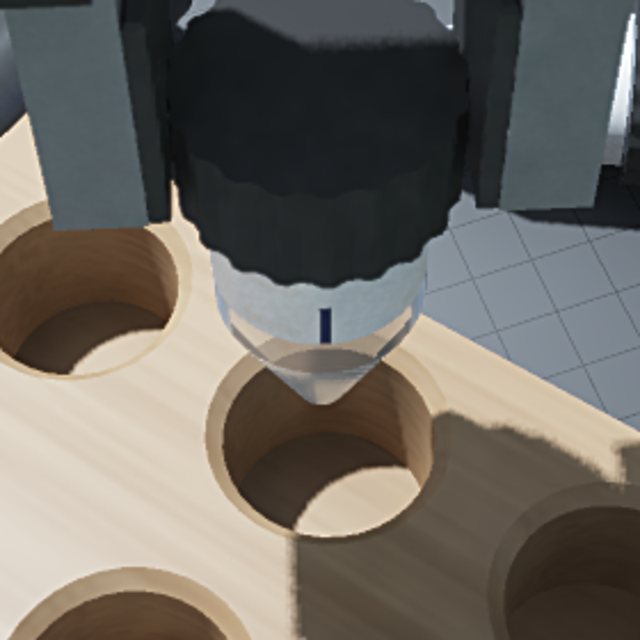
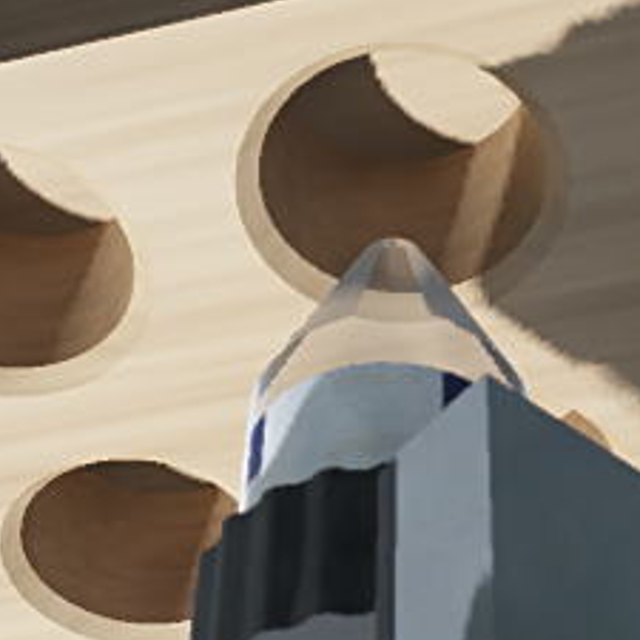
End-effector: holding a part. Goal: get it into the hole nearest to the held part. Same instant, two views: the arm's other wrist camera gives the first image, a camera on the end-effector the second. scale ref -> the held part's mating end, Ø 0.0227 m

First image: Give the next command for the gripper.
It's lined up and straight, so push it straight in.
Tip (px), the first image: (321, 383)
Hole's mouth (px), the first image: (328, 429)
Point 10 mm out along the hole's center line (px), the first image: (328, 386)
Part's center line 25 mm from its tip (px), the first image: (319, 257)
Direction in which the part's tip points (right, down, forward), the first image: [0.02, 0.65, 0.76]
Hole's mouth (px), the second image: (402, 191)
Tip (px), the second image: (393, 264)
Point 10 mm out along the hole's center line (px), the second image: (401, 261)
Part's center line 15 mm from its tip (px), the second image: (391, 380)
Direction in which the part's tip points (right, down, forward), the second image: [0.01, -0.76, 0.65]
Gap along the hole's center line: 10.0 mm
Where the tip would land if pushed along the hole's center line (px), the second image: (394, 194)
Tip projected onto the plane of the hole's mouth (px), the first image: (322, 427)
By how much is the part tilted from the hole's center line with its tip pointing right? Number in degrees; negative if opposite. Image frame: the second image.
0
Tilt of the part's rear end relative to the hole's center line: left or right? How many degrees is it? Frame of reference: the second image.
0°
